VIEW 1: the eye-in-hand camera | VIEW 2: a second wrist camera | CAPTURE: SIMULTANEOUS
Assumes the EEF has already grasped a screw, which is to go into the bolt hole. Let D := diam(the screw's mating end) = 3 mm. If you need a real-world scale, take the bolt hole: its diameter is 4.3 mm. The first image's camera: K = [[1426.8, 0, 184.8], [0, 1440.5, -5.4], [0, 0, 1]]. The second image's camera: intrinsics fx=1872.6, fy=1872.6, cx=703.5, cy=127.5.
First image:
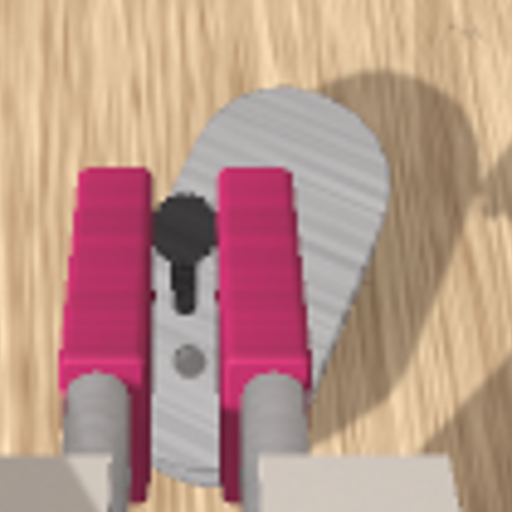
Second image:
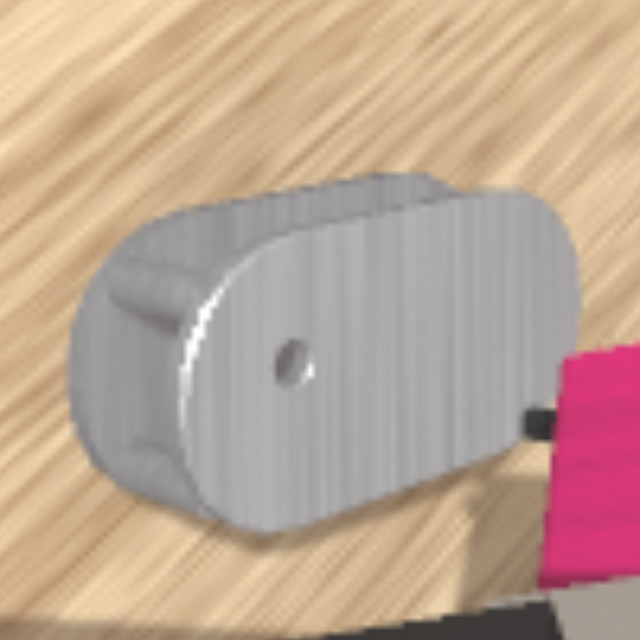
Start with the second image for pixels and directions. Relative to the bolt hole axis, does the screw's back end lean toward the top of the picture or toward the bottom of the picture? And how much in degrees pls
Hard to tell from this view: probably between 56 degrees up and 10 degrees down. A closer look or another angle would help.
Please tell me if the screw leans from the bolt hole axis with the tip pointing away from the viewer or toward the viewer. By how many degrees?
Can't tell exactly from this view: probably between 49 degrees toward and 17 degrees away. I'd look again from closer, or from another side.
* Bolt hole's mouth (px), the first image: [190, 360]
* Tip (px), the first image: [184, 304]
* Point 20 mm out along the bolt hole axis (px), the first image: [185, 326]
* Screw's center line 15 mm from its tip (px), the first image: [184, 255]
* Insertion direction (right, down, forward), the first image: [0.03, 0.44, 0.90]
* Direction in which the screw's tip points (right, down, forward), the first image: [0.00, 0.53, 0.85]
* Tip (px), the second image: [529, 422]
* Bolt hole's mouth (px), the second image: [293, 364]
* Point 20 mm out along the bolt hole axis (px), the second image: [447, 404]
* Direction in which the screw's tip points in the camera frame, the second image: [-0.87, -0.07, 0.49]
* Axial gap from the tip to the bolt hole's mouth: 29.1 mm
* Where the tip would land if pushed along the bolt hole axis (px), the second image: [297, 362]
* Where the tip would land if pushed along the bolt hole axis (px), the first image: [191, 357]
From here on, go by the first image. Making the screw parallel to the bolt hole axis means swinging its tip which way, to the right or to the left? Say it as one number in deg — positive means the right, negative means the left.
2
